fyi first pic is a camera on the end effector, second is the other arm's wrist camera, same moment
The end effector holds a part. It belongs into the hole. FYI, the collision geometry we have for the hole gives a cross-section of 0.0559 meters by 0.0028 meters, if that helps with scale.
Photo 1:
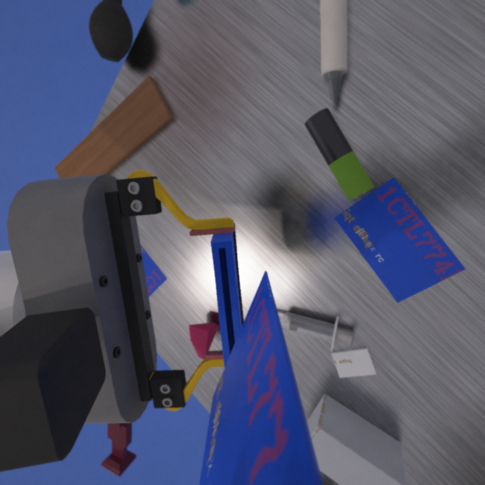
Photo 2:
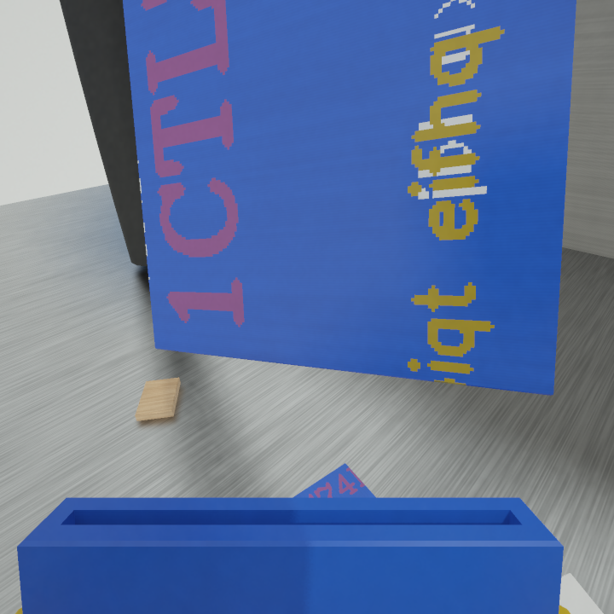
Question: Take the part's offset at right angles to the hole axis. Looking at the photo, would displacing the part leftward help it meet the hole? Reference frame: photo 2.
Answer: Yes
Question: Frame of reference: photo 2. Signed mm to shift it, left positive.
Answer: 2.1 mm
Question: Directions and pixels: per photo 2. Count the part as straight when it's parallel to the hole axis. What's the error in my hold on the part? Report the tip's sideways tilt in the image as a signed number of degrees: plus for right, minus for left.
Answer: 2.1°
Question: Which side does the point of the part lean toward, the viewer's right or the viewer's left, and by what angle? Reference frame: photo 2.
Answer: The viewer's right, 2.1°
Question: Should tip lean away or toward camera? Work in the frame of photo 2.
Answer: toward
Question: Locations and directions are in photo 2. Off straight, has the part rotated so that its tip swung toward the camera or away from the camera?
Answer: Away from the camera
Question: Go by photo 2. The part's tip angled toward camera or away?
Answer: away
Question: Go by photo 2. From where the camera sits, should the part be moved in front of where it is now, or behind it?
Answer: in front
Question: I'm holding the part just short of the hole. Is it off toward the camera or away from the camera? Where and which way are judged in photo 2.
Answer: It's off away from the camera.
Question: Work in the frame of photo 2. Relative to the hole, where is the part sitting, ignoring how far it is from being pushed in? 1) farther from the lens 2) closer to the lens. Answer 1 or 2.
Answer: 1
